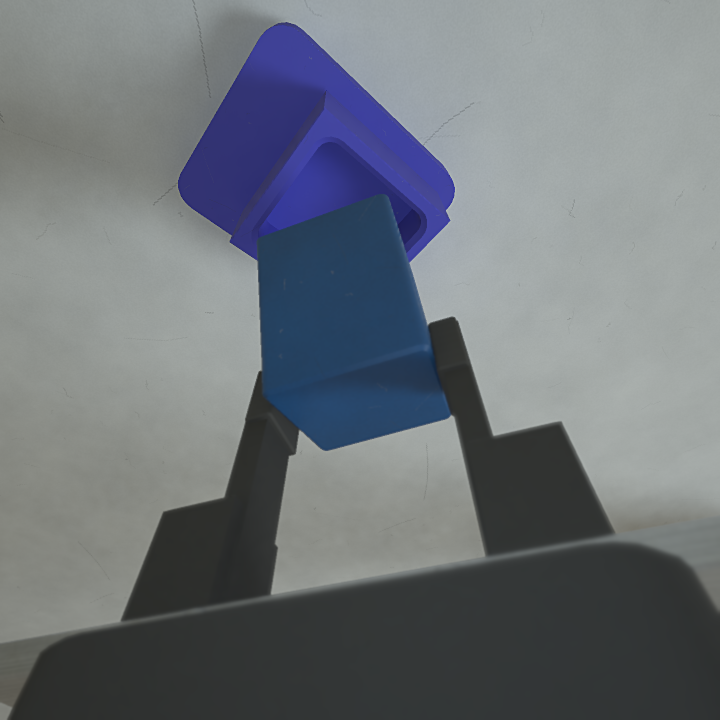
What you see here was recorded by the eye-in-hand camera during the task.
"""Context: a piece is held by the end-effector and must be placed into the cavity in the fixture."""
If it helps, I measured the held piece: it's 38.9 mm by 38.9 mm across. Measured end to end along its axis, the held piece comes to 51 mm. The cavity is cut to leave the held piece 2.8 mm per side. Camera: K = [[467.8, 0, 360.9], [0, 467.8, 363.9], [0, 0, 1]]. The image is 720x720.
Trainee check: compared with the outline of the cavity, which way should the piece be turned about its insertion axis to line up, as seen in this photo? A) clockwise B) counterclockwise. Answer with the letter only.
B
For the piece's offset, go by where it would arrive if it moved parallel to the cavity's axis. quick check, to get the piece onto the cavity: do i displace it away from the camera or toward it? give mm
away from the camera, 2.3 mm
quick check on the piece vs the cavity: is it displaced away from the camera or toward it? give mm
toward the camera, 2.3 mm
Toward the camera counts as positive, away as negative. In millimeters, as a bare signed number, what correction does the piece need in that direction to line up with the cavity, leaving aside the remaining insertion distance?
-2.3
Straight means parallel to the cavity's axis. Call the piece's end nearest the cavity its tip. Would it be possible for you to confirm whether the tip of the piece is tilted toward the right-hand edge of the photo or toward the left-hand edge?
It is tilted toward the left-hand edge.
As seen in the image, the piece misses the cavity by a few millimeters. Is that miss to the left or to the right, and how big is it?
To the right, 0.8 mm
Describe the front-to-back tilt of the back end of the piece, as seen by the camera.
Leaning away from the camera
